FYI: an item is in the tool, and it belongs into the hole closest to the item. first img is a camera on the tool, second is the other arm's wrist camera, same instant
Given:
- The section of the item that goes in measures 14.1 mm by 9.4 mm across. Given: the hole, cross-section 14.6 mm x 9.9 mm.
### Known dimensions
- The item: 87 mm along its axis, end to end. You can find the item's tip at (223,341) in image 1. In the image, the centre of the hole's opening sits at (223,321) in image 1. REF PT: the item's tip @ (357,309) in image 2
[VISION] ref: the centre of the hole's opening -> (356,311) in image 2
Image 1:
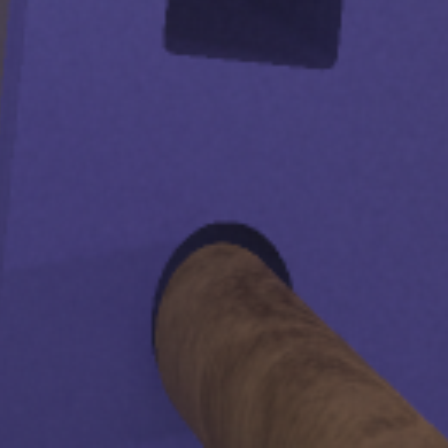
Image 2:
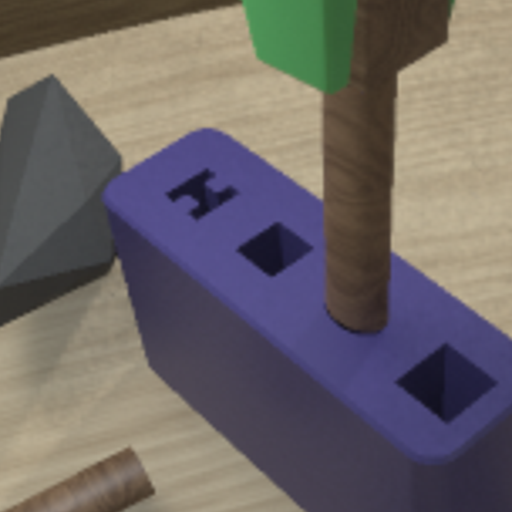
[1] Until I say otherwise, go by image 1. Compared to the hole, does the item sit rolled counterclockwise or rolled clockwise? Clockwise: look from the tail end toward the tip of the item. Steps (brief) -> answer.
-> Across its tip, its midline runs from (156,340) to (290,341)
Matched to the hole, that would run from (156,334) to (290,347)
So it's rolled about 6° counterclockwise
Final answer: Counterclockwise
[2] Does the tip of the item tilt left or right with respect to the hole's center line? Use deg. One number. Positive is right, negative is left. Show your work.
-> Tip at (223,341)
10 mm back along its center line: (284,411)
If it were straight, that would be at (277,410)
The difference has a component of 7.9 px right
At about 16.2 px/mm, that's 7.9 / 16.2 = 0.5 mm
Its tail end leans asin(0.5 / 10) = 3° that way, so its tip points left
Final answer: -3
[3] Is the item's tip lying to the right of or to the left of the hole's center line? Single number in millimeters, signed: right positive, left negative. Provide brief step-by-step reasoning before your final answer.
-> Tip at (223,341), hole at (223,321)
Gap along the axis ≈ 1.5 mm
Pushed straight in, it lands at (215,331)
Its miss has a component of 7.4 px left
Scale that way ≈ 14.63 px/mm
Offset = 7.4 / 14.63 = 0.5 mm
Final answer: -0.5
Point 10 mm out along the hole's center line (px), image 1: (276,388)
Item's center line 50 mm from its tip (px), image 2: (358,101)
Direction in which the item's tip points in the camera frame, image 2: [-0.05, 0.56, 0.83]
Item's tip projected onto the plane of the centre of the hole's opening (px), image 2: (357,315)
